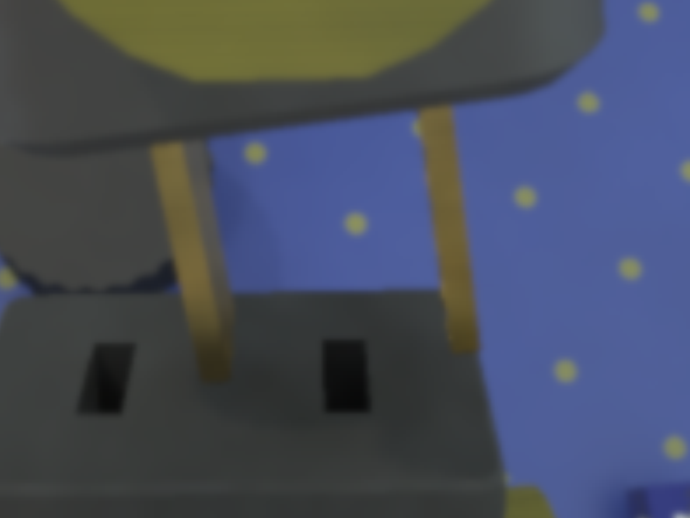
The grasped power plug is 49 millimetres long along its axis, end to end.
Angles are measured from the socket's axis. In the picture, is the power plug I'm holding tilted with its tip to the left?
No
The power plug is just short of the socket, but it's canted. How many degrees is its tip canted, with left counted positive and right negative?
-7°
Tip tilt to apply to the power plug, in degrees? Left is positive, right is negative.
+7°
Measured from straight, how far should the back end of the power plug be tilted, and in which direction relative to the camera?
5°, away from the camera
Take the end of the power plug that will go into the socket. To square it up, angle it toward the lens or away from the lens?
Toward the lens
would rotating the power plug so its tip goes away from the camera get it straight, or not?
no
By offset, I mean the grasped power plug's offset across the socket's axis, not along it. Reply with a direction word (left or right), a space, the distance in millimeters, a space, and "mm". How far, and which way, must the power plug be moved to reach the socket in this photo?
left 6.1 mm
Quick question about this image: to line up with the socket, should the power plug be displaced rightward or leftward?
It should be displaced leftward.
